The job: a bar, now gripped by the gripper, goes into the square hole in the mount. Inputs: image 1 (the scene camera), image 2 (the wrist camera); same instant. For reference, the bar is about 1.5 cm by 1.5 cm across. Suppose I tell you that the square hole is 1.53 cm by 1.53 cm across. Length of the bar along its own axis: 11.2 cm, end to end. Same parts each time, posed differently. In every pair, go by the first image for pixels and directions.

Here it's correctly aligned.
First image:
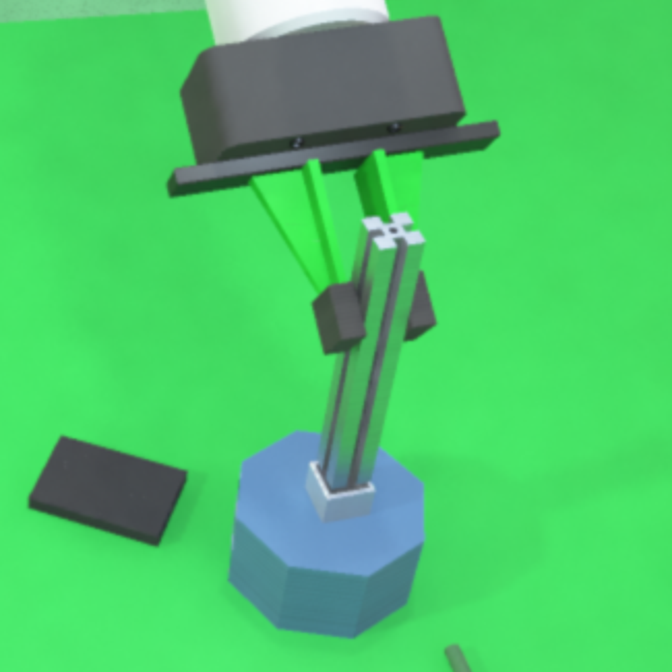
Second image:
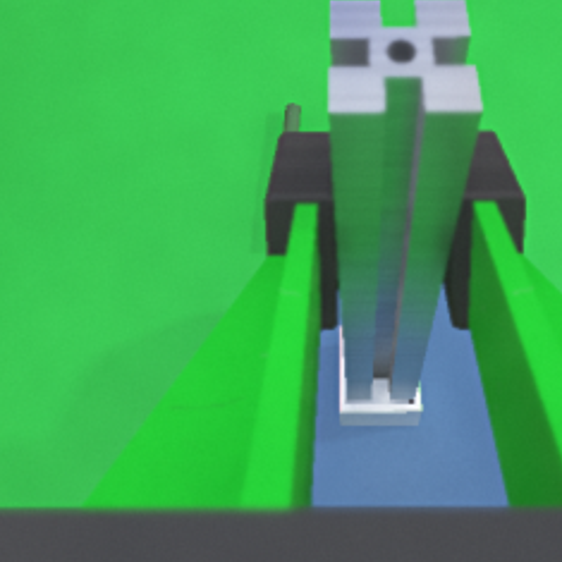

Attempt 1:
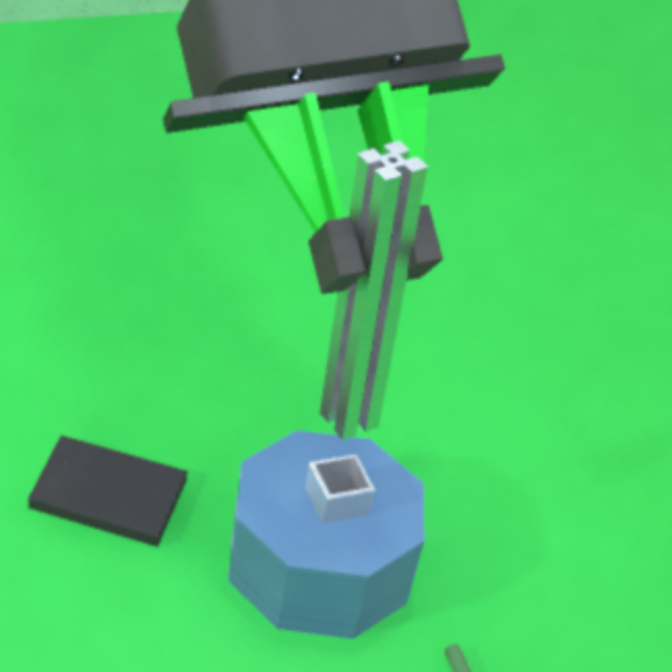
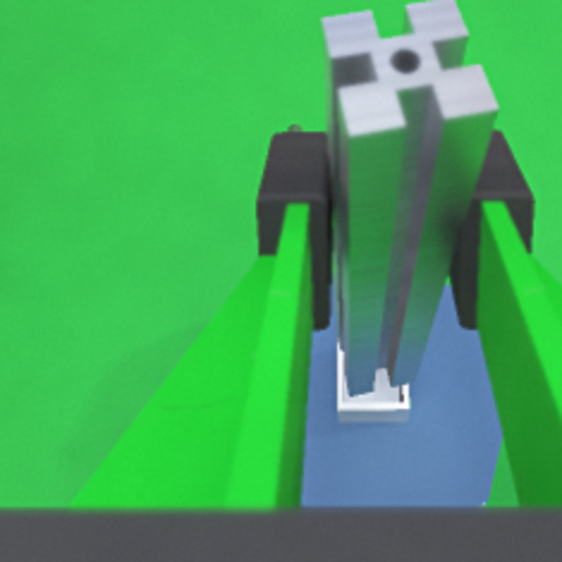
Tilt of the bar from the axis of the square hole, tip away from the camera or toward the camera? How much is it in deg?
toward, 1°

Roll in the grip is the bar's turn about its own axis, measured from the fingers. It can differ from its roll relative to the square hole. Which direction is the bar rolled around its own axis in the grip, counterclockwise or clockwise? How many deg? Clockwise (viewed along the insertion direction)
counterclockwise, 11°
